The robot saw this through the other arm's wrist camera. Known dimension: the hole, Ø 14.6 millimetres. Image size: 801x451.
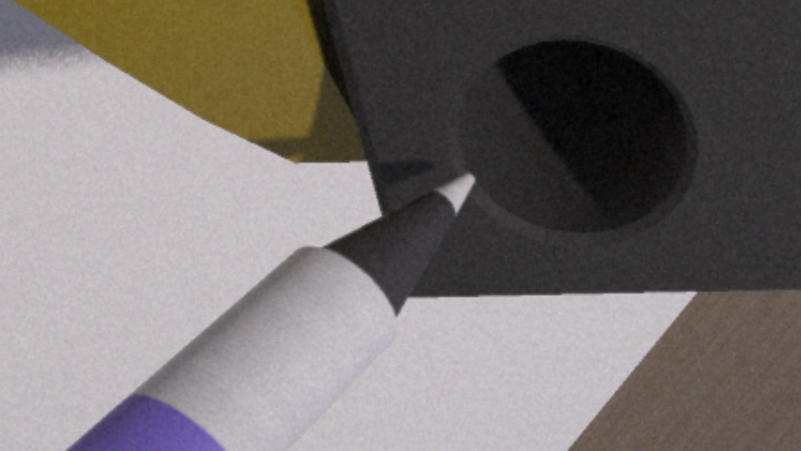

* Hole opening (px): (573, 149)
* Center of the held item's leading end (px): (469, 178)
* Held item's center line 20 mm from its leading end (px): (239, 396)
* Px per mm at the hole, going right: 15.8
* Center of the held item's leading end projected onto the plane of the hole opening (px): (475, 151)
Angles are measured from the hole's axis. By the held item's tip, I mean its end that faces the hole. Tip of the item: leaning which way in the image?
Right
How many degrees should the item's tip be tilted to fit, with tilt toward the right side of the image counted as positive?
-26°
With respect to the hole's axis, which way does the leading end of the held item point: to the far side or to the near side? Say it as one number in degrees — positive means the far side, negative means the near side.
-9
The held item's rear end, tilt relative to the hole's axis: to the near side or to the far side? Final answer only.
Far side
